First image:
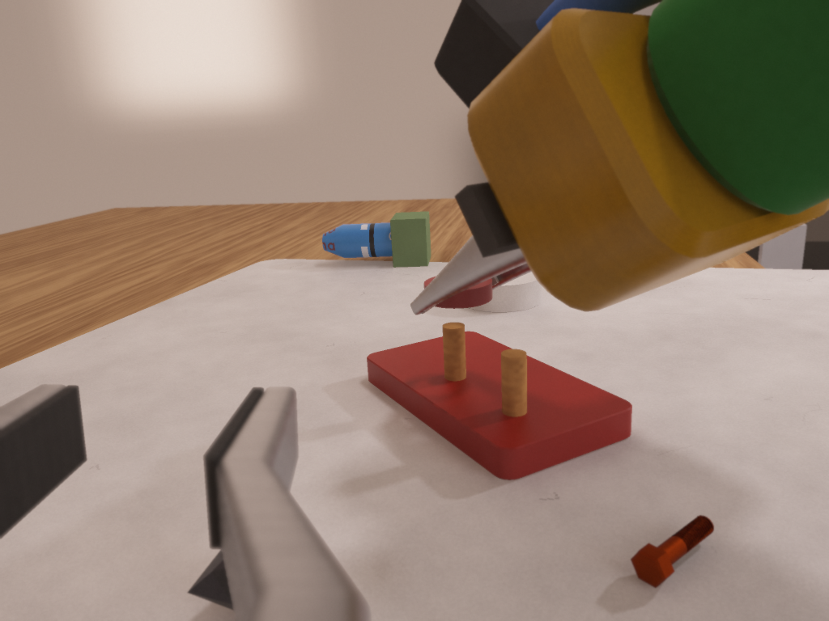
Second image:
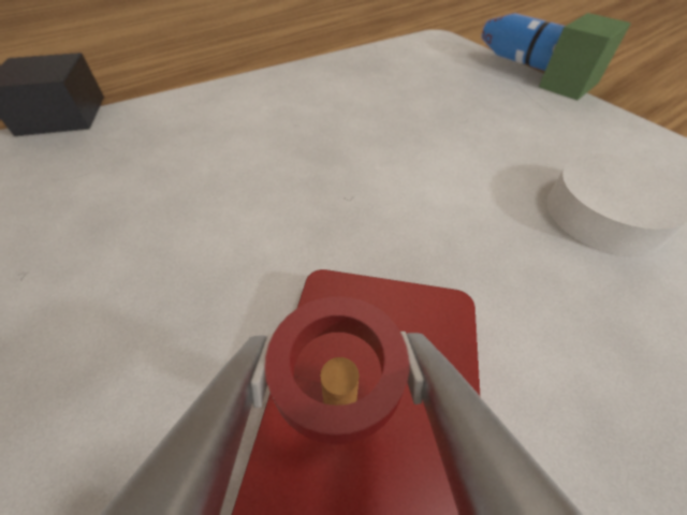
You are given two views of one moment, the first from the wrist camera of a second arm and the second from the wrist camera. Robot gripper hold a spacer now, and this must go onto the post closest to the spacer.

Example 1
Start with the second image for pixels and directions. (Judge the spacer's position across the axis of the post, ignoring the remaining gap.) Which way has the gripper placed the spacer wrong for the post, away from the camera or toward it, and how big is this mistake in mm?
Toward the camera, 3.7 mm.
